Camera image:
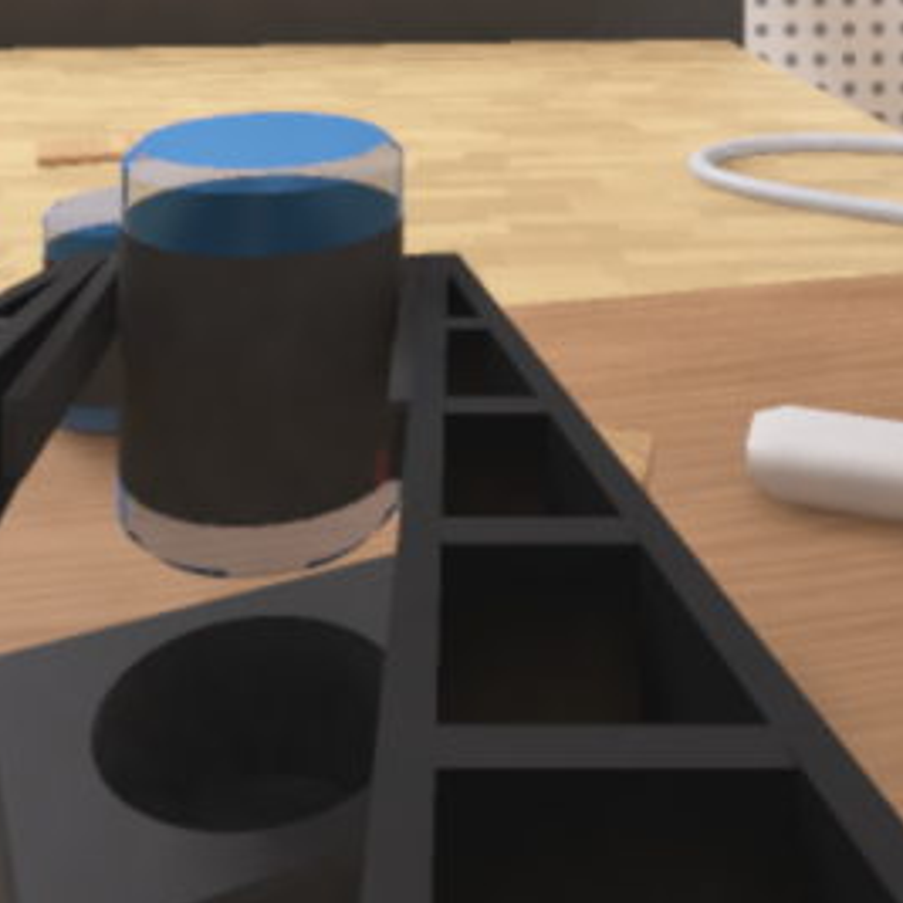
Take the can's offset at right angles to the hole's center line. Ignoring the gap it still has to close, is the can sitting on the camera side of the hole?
No
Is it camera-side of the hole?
No.
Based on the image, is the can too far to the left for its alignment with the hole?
No
